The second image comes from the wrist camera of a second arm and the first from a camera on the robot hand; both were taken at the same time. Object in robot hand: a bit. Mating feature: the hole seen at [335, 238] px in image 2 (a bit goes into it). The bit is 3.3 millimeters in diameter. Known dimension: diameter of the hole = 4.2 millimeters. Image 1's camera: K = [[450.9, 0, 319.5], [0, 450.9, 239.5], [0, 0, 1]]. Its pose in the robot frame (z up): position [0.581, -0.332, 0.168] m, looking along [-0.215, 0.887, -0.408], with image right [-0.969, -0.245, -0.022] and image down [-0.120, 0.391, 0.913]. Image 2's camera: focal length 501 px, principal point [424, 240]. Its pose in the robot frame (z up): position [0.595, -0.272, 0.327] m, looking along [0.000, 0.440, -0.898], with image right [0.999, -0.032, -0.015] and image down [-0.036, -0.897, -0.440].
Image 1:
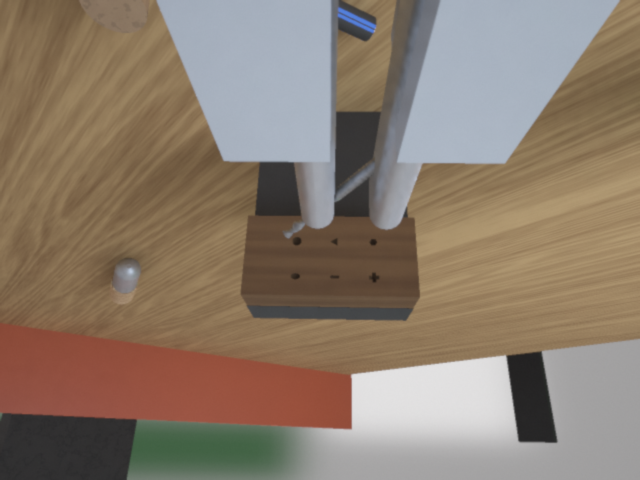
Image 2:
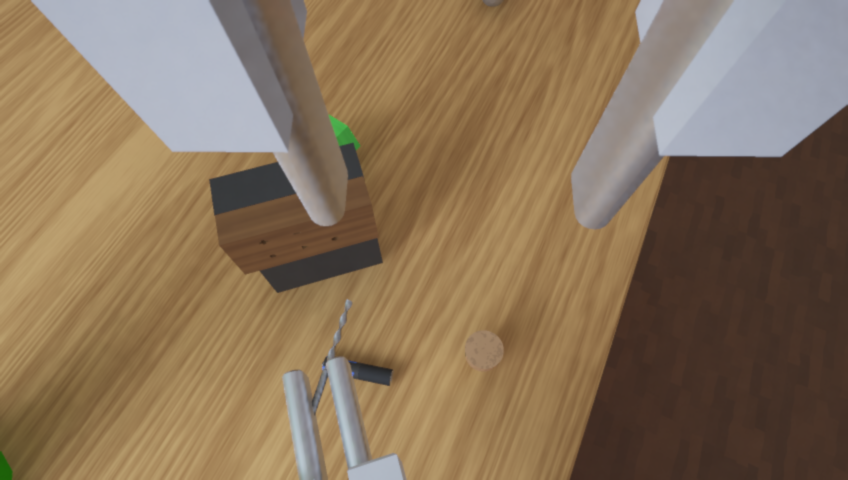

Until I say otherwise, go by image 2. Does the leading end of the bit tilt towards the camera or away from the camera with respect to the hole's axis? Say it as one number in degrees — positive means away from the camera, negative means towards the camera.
-2
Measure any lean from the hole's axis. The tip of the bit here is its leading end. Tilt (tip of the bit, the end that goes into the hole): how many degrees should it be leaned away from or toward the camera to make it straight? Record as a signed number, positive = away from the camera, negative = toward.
2°
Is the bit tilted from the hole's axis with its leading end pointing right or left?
right
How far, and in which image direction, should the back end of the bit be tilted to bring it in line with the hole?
31° to the right
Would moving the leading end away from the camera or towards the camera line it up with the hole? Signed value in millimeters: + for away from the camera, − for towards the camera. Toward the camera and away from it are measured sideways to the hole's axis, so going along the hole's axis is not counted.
+16.6
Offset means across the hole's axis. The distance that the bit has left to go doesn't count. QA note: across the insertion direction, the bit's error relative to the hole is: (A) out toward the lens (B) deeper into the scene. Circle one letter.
A
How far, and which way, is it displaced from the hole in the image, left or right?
0.8 mm left
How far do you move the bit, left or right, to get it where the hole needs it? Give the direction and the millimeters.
0.8 mm right
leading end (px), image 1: [286, 234]
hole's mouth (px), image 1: [296, 241]
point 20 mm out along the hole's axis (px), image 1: [293, 221]
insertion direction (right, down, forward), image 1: [0.02, 0.41, 0.91]
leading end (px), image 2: [349, 300]
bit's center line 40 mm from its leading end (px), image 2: [321, 385]
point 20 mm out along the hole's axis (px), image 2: [343, 271]
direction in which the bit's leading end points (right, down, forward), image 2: [0.25, -0.87, 0.43]
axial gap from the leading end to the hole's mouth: 42.9 mm
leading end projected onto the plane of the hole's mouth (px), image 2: [330, 224]
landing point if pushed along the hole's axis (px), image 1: [294, 276]
